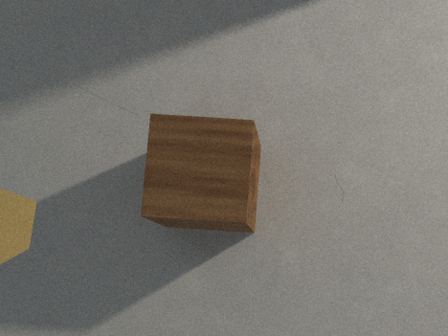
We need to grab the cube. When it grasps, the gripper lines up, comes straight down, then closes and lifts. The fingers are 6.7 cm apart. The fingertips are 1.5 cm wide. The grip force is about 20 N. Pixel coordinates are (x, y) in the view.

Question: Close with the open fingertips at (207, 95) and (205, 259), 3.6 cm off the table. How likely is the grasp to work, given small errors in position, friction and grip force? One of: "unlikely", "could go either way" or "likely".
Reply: likely
